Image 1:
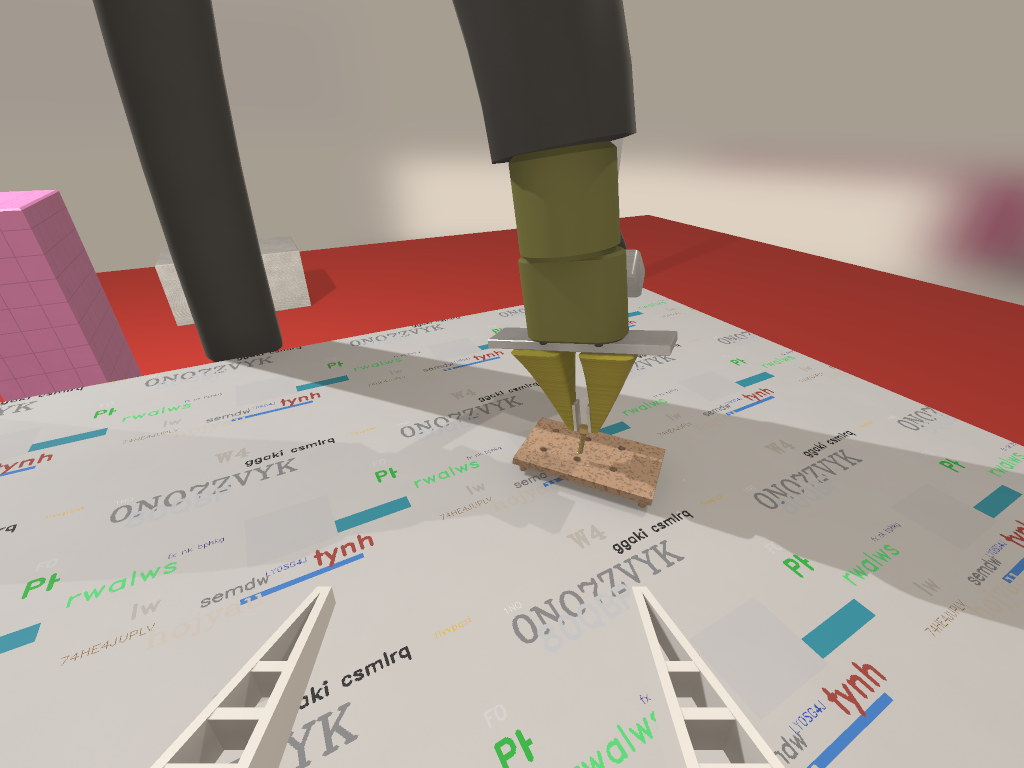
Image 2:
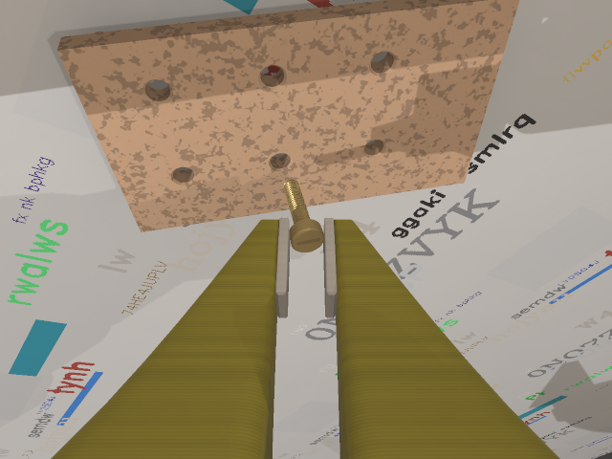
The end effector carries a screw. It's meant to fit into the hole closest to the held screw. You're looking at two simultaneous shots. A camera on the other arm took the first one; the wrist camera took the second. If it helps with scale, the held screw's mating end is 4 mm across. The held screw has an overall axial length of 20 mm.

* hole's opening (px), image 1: (577, 458)
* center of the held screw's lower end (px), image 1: (579, 452)
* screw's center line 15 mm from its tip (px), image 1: (583, 433)
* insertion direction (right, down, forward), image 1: [-0.01, 0.86, 0.51]
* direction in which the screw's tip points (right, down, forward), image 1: [-0.09, 0.90, 0.44]
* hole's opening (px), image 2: (280, 162)
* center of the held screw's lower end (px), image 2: (290, 185)
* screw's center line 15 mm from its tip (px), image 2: (303, 225)
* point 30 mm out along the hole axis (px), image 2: (300, 254)
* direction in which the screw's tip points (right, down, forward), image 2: [-0.21, -0.67, 0.72]
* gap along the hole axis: 0.70 cm
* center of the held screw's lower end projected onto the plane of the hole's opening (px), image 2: (286, 166)
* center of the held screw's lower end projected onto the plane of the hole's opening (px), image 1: (578, 460)
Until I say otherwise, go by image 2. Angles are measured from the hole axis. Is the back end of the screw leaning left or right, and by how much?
Right, 3°
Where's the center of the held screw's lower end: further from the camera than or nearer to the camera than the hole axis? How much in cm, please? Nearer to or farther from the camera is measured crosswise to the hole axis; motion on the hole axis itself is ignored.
0.18 cm further
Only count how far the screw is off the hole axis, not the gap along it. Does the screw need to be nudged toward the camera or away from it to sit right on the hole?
Toward it
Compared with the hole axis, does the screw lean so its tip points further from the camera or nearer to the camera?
further
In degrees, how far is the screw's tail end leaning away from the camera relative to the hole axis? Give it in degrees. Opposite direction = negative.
-6
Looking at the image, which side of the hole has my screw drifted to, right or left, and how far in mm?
Right, 1.2 mm
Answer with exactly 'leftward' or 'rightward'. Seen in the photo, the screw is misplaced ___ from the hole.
rightward
